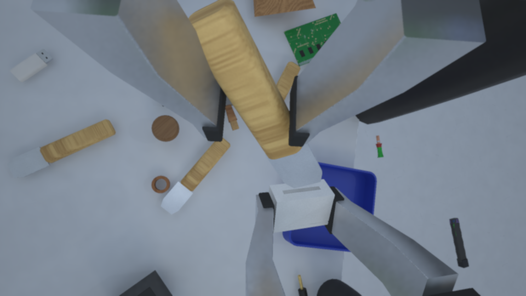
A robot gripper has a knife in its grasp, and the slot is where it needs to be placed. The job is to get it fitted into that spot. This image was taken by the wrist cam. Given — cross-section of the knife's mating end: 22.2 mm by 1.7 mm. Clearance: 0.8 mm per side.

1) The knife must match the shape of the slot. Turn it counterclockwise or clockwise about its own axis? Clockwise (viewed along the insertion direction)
Counterclockwise
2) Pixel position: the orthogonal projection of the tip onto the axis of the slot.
(303, 179)
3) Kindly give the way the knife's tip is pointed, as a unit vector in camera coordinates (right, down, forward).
[0.41, 0.62, 0.66]
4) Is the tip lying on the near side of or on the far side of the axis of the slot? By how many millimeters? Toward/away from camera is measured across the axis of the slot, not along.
Near side, 4.7 mm
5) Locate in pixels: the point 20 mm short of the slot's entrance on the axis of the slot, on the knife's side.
(306, 162)
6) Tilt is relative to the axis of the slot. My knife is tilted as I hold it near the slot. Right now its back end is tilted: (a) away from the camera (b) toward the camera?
b
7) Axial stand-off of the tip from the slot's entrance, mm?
8.2 mm
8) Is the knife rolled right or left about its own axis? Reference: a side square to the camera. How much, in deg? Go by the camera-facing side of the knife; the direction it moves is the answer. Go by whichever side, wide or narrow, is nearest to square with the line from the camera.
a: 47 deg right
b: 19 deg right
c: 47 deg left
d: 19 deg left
d
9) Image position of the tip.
(307, 184)
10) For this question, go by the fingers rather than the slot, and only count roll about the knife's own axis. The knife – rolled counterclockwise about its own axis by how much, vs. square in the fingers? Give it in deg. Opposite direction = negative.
1
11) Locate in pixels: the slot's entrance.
(301, 190)
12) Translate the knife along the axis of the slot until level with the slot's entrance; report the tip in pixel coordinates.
(305, 195)
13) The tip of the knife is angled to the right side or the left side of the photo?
It is angled to the right side.
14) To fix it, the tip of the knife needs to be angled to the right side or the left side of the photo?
It needs to be angled to the left side.
